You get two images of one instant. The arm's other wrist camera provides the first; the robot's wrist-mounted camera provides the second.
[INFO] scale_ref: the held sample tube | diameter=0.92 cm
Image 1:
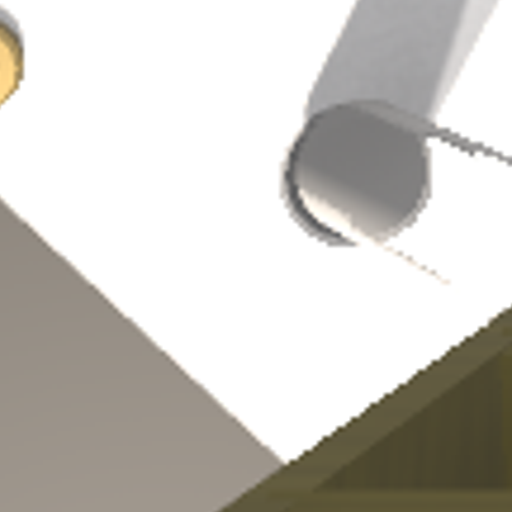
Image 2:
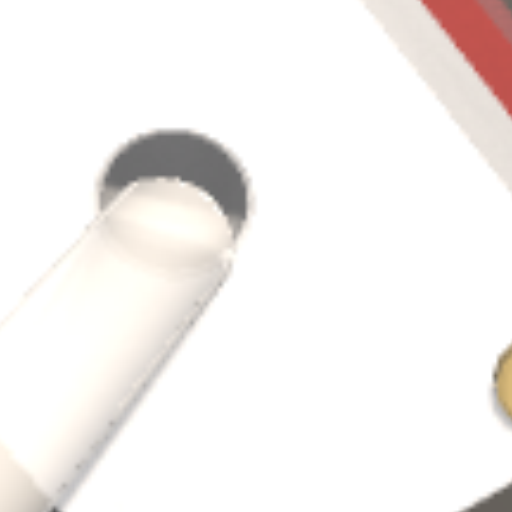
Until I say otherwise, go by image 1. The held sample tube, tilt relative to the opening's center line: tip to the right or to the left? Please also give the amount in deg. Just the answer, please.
Left, 20°
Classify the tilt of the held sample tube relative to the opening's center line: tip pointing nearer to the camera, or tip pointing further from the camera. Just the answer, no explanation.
Further
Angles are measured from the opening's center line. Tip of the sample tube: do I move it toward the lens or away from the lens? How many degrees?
Toward the lens, 6°
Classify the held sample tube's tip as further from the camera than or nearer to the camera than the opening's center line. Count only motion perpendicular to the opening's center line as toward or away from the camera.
Nearer
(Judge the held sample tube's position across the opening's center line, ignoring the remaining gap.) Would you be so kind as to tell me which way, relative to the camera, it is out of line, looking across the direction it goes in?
Toward the camera
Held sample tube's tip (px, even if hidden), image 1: (354, 162)
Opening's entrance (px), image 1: (356, 175)
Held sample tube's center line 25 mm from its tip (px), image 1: (503, 237)
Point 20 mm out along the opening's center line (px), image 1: (366, 287)
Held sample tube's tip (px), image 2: (173, 234)
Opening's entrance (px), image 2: (173, 204)
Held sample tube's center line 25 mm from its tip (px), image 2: (24, 412)
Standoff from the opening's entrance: 1.6 mm
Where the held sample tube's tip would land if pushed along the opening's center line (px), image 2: (174, 225)
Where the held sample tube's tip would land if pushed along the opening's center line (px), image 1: (354, 154)
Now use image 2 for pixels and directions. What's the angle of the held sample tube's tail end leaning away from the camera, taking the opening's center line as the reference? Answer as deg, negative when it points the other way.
6
